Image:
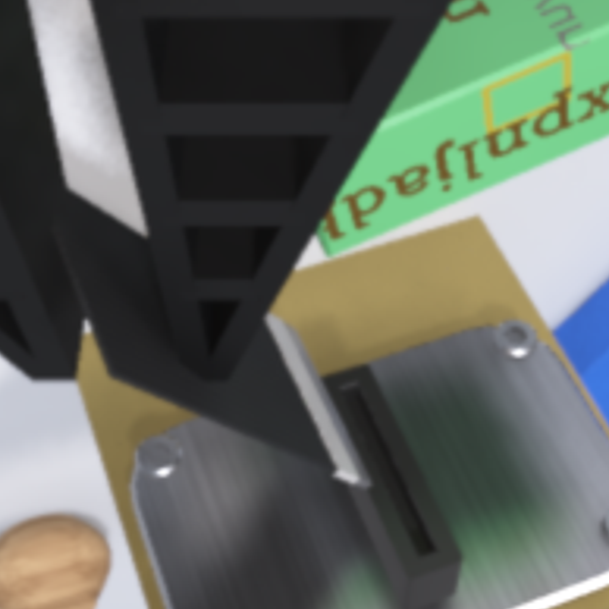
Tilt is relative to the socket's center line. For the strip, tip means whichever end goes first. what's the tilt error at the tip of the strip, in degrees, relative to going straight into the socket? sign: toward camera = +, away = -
-18°

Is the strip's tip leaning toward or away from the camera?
It's leaning away from the camera.

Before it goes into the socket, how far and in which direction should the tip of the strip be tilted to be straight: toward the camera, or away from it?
18° toward the camera

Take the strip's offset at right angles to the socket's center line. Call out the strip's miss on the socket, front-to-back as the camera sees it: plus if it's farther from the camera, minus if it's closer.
+7.9 mm

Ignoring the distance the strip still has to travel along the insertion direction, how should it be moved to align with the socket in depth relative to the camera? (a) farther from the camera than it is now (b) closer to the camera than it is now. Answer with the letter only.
b

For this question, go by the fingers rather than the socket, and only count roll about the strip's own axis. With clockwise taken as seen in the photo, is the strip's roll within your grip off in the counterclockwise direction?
Yes

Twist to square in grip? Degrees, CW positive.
+27°

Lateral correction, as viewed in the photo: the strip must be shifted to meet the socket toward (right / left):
Right

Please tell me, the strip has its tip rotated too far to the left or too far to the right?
Too far to the right.

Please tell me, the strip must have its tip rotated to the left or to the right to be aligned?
To the left.
